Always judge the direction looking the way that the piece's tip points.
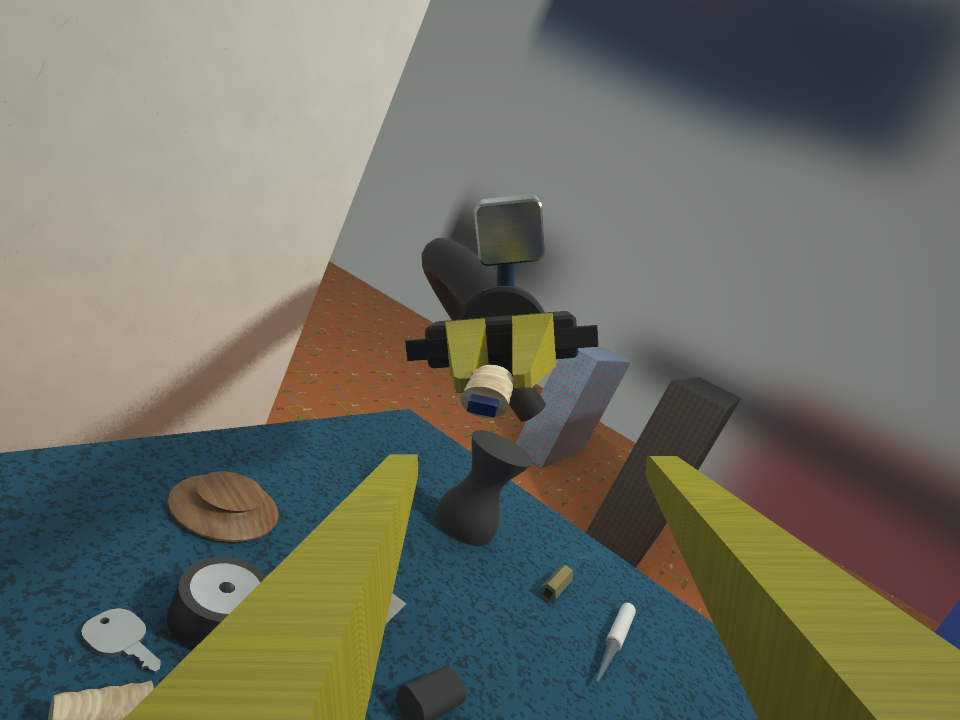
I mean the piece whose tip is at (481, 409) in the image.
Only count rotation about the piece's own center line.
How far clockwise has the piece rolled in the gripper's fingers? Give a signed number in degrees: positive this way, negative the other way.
-15
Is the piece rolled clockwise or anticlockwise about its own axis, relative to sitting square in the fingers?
anticlockwise
